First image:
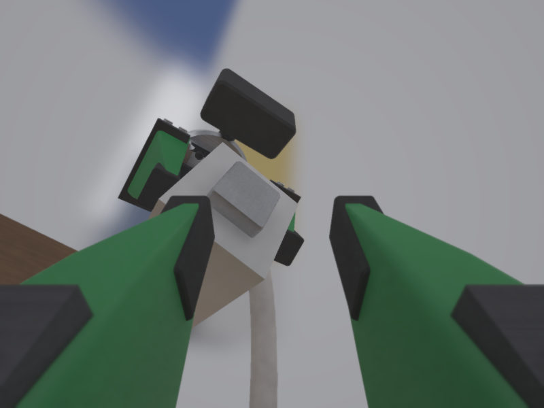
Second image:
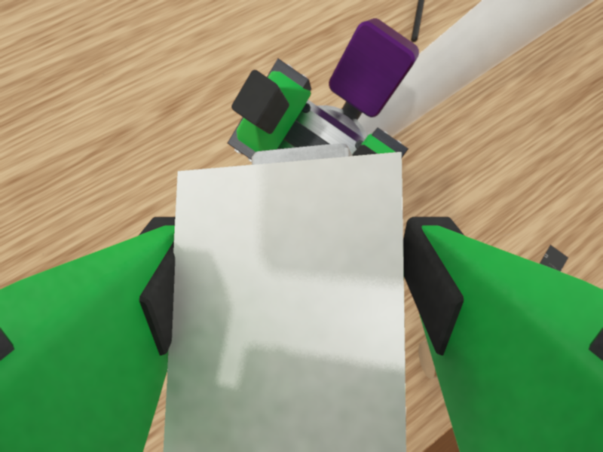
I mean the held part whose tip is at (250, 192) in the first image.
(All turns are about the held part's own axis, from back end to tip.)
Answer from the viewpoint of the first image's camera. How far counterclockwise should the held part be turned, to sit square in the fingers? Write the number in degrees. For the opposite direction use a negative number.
18

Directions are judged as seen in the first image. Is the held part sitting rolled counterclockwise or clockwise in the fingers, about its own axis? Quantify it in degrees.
Clockwise, 18°
